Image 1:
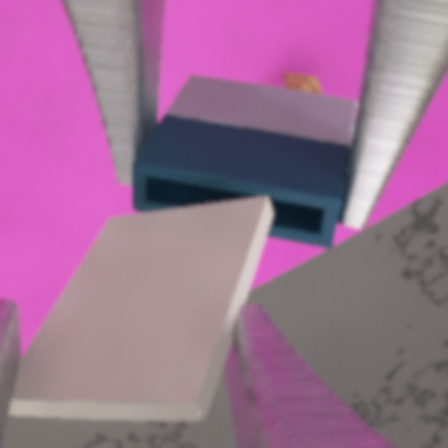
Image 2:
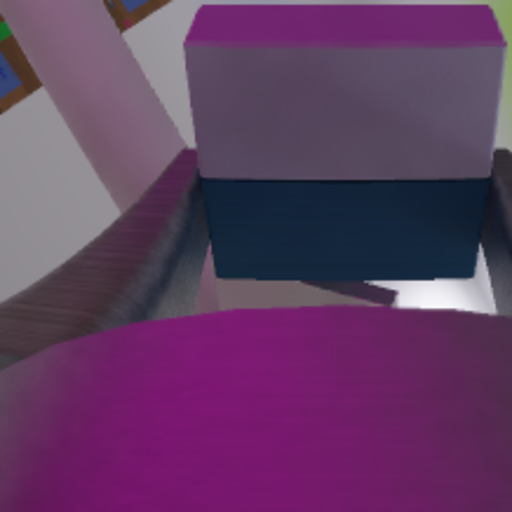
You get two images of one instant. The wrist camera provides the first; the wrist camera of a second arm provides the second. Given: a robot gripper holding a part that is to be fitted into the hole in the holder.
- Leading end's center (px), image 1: [188, 215]
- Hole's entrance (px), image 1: [231, 206]
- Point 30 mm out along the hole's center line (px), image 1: [193, 299]
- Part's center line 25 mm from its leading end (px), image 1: [150, 292]
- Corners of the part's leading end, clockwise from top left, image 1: [109, 216], [268, 195], [273, 213], [116, 232]
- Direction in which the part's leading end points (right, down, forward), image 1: [0.35, -0.54, 0.77]
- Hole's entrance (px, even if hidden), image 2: [345, 256]
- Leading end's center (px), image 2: [301, 273]
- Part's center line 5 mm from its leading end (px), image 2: [302, 290]
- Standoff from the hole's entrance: 5.1 mm
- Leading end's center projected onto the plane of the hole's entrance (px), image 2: [300, 253]
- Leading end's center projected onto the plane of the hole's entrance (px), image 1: [194, 201]
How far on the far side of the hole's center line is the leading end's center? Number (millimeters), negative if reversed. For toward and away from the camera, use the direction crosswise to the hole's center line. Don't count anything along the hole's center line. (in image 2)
1.0
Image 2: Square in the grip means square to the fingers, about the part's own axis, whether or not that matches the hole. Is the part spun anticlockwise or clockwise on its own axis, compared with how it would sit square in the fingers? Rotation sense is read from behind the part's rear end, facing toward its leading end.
Anticlockwise
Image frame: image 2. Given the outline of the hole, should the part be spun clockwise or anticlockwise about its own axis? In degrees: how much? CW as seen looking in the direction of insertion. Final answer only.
21° clockwise
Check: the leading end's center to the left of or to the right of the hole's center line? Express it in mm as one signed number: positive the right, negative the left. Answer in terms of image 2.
-8.0
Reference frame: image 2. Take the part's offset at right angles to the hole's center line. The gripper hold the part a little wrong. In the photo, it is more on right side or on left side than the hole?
Left side
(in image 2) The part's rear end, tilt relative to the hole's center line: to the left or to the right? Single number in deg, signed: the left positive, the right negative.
0
